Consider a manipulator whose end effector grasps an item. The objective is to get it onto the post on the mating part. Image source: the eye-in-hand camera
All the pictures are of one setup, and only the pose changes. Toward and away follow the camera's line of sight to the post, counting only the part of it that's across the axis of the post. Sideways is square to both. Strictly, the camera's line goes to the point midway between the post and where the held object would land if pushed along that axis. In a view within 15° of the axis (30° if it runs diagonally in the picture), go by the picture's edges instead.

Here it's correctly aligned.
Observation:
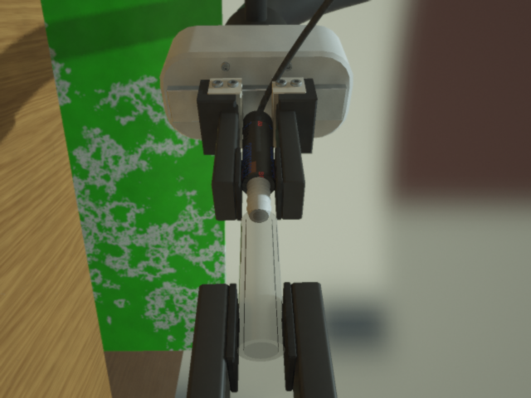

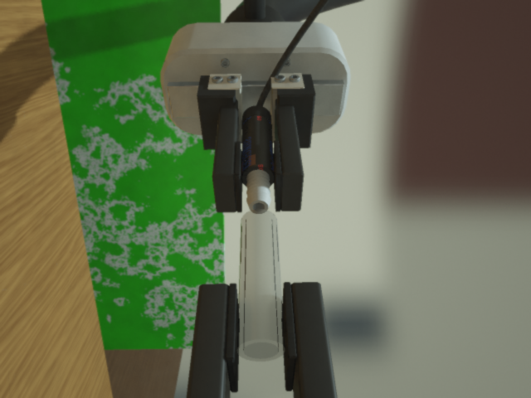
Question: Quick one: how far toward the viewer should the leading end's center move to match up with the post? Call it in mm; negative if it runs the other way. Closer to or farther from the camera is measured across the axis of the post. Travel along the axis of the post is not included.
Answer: 0
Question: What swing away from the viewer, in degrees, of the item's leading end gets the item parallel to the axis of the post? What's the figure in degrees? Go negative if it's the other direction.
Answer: 0
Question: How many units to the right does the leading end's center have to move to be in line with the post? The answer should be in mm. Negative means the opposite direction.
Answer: 0
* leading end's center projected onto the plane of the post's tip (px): (258, 207)

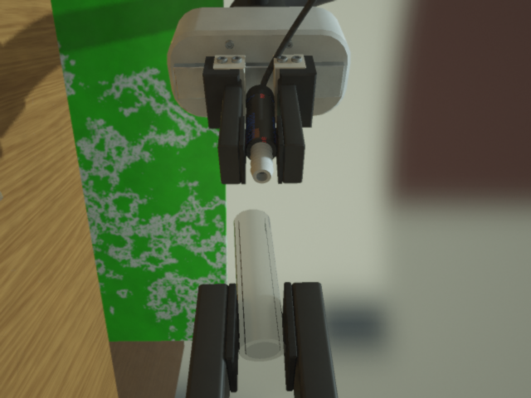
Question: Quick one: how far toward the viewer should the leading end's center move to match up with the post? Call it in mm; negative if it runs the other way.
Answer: 4
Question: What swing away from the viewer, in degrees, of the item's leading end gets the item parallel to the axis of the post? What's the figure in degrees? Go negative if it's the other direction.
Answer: 0
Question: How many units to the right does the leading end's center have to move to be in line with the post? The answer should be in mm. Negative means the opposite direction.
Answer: 4
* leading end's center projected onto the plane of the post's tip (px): (251, 183)

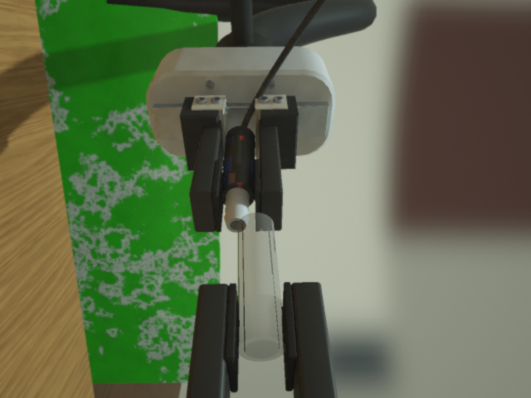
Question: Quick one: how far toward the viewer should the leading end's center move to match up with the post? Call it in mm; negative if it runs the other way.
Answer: -1
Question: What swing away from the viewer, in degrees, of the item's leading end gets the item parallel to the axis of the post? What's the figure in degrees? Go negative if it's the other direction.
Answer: 1
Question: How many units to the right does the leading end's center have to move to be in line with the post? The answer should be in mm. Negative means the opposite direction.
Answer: -8
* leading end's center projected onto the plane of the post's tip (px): (255, 224)

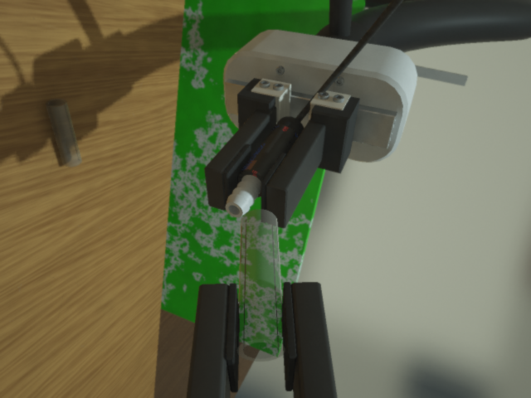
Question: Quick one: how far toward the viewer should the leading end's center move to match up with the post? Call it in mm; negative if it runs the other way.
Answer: -6
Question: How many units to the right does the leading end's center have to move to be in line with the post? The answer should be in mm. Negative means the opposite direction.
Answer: -11
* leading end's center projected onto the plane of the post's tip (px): (262, 216)
